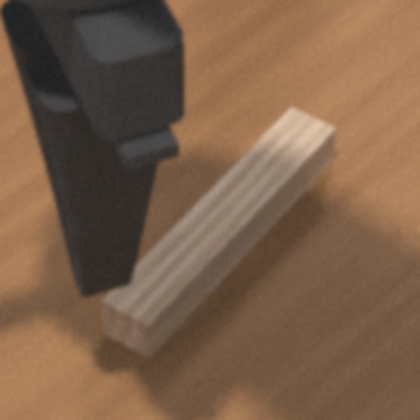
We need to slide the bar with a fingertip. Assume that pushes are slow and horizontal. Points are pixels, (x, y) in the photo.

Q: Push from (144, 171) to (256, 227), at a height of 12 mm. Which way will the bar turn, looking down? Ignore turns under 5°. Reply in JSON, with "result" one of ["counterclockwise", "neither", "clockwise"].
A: {"result": "clockwise"}
